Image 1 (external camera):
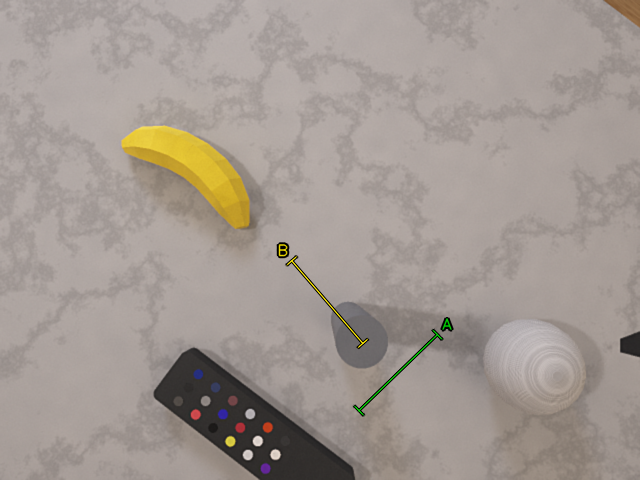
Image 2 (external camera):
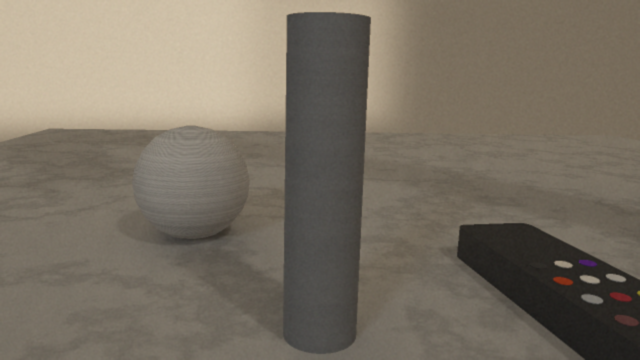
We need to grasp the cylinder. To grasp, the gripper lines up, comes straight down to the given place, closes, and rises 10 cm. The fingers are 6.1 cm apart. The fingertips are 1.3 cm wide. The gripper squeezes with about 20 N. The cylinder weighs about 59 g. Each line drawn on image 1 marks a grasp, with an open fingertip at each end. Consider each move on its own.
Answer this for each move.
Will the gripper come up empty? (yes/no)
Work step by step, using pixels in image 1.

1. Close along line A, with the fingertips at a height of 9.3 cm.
Open fingertips: [358, 410] and [437, 334]
Way in: clear.
Between the pads: nothing. They close 1.0 cm to the side of it.
Answer: yes

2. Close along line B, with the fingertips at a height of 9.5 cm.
Open fingertips: [291, 260] and [362, 343]
Way in: a finger hits the cylinder at [373, 341].
Answer: yes
